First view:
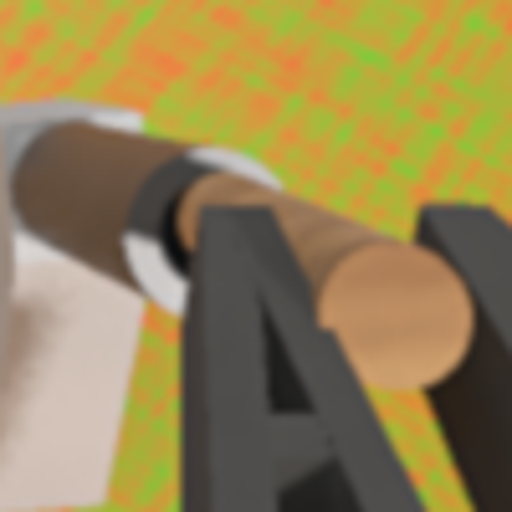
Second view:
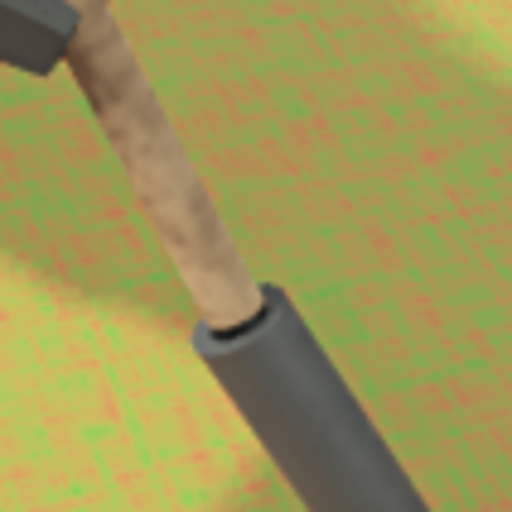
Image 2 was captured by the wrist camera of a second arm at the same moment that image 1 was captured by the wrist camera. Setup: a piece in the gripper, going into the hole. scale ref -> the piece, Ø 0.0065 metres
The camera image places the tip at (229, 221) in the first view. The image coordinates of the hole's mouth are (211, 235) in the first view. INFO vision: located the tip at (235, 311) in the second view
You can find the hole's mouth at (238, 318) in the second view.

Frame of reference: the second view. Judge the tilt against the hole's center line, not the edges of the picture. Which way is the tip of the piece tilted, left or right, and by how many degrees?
Left, 5.7 degrees
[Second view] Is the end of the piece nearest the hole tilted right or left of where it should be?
left
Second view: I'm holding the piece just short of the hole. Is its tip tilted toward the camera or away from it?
Toward the camera.
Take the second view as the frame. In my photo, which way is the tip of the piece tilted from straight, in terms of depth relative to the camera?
Toward the camera
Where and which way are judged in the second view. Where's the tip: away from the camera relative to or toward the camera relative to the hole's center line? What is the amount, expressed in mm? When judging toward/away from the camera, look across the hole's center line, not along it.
Toward, 1.3 mm
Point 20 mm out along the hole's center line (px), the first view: (309, 269)
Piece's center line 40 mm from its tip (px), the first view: (358, 295)
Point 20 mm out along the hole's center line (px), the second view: (142, 178)
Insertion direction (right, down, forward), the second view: [0.56, 0.76, 0.32]
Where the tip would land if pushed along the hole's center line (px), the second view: (243, 322)
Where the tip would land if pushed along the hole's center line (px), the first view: (222, 218)
